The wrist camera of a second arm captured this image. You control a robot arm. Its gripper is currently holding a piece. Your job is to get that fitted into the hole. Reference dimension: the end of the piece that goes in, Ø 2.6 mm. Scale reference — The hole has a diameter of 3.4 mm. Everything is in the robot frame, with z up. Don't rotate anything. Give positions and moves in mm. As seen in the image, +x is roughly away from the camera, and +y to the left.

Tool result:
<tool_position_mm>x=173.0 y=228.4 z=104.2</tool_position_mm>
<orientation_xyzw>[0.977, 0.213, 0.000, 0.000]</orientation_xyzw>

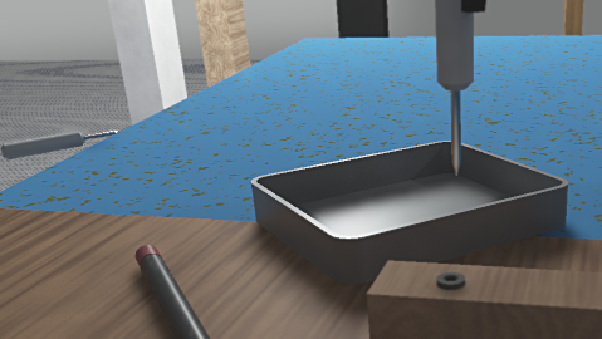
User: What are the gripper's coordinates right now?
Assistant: x=173.0 y=228.4 z=104.2
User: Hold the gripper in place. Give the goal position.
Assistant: x=173.0 y=228.4 z=104.2
